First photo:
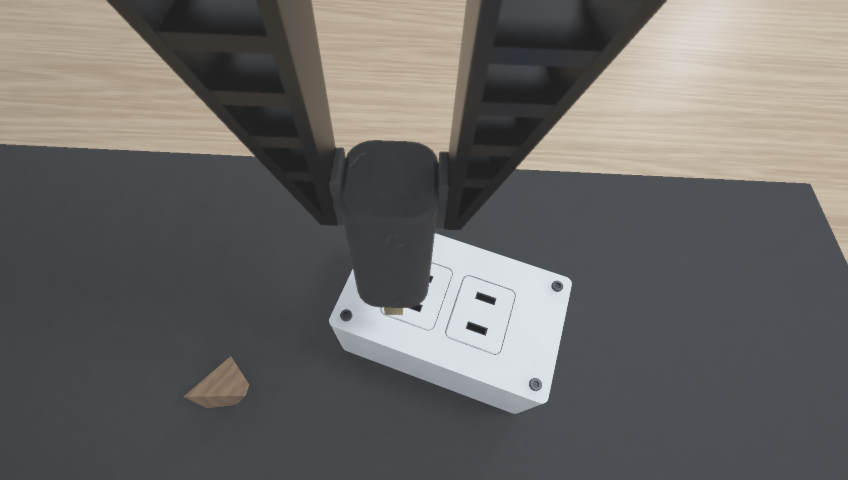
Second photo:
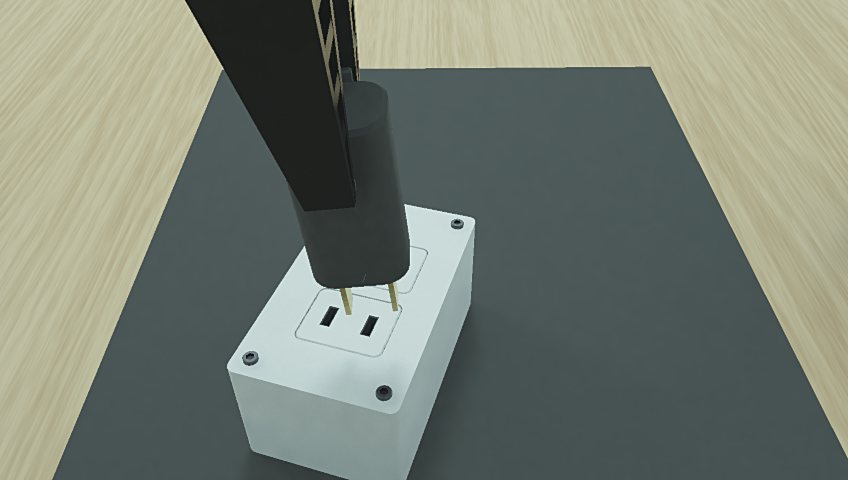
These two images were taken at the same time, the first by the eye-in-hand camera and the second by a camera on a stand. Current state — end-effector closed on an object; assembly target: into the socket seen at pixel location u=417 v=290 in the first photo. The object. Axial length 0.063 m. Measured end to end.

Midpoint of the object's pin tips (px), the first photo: [394, 296]
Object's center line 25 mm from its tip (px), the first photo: [393, 260]
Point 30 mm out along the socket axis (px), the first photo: [420, 258]
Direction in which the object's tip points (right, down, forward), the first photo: [-0.04, 0.53, 0.84]
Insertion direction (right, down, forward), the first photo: [-0.04, 0.45, 0.89]
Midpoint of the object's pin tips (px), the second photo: [372, 305]
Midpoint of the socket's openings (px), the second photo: [349, 321]
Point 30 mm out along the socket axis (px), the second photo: [341, 245]
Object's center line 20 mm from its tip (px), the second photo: [361, 252]
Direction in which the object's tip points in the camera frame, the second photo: [0.10, 0.74, 0.67]
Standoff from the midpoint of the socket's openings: 15.2 mm
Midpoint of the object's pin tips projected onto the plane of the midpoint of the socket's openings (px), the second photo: [375, 341]
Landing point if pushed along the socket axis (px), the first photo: [395, 309]

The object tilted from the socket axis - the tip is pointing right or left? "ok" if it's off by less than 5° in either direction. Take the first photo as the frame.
ok

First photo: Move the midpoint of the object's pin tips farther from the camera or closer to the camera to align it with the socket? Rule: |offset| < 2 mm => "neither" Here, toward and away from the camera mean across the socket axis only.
Farther

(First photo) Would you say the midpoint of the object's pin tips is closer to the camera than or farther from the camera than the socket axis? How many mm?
8.0 mm closer

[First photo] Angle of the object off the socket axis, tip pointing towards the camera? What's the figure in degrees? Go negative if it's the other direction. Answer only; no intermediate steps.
+6

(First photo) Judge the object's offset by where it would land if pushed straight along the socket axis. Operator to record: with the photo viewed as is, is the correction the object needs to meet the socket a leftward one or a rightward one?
Rightward

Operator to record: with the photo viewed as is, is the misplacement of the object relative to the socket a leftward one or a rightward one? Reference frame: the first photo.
Leftward

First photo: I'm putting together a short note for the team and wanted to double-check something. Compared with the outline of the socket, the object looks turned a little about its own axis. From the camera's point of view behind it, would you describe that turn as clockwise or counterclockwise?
Counterclockwise

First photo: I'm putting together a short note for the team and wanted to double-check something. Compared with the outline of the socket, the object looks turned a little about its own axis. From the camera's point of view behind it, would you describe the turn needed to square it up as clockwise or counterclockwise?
Clockwise
